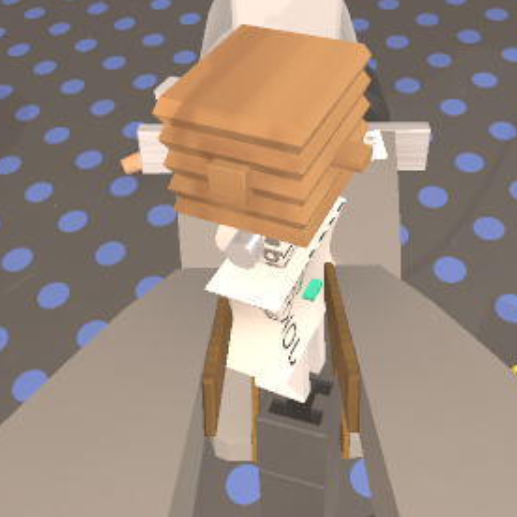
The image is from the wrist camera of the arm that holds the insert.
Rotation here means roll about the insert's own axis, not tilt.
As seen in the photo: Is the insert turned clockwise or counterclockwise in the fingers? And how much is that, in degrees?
clockwise, 26.2°
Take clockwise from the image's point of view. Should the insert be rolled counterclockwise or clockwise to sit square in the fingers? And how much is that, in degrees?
counterclockwise, 26.2°
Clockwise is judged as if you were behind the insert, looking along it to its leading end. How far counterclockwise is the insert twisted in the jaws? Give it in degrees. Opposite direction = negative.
-26.2
